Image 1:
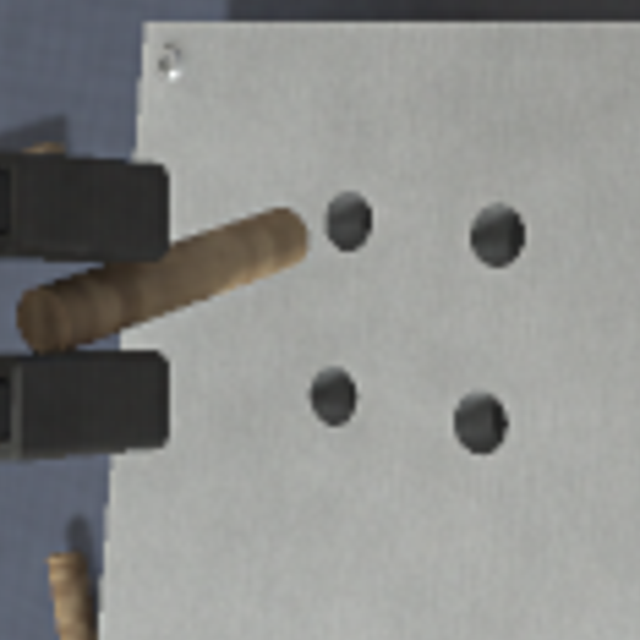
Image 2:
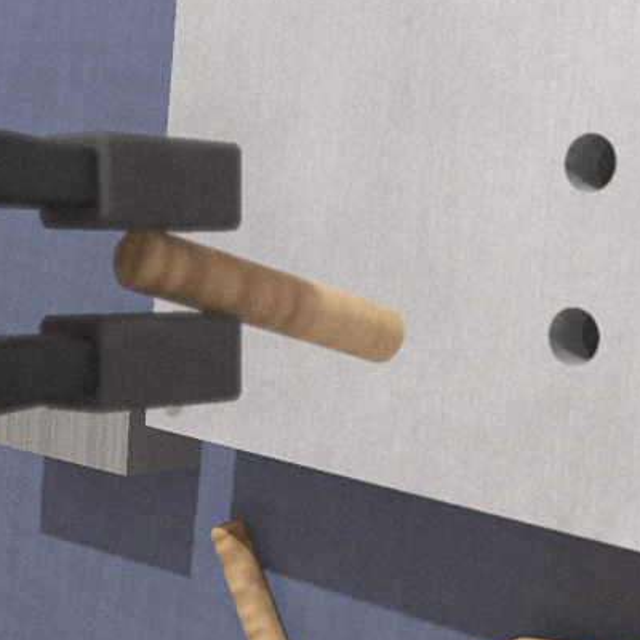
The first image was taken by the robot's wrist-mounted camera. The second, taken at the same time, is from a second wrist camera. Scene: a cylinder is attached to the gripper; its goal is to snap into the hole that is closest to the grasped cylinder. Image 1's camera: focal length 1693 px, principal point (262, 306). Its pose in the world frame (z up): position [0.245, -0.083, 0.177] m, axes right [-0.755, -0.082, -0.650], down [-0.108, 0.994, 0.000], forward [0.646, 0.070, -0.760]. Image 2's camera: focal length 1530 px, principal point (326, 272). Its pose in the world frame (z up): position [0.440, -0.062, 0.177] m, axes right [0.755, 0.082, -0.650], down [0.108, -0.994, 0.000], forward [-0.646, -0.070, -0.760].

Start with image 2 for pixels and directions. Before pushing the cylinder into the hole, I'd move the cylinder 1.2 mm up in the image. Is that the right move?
No. That move goes the wrong way. Swing the cylinder's rear end 14° down in the image and 2° towards the camera, pivoting on its tip. Move the cylinder 1.2 mm down in the image. Then push it straight in.

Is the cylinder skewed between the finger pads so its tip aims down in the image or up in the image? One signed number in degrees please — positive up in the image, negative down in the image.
-14
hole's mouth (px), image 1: (497, 235)
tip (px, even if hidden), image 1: (287, 236)
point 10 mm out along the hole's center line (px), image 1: (445, 232)
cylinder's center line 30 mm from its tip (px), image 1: (69, 313)
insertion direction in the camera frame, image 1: [0.65, 0.00, 0.76]
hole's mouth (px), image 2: (573, 336)
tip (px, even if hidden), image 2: (386, 336)
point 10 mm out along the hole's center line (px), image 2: (527, 339)
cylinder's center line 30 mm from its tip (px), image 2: (162, 265)
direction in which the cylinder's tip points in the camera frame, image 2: [0.68, 0.23, 0.70]
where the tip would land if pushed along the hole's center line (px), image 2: (573, 327)
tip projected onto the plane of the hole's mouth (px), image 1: (497, 246)

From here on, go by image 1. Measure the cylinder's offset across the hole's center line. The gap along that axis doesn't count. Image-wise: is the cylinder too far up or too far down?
Too far down

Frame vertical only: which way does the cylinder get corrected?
Toward the top
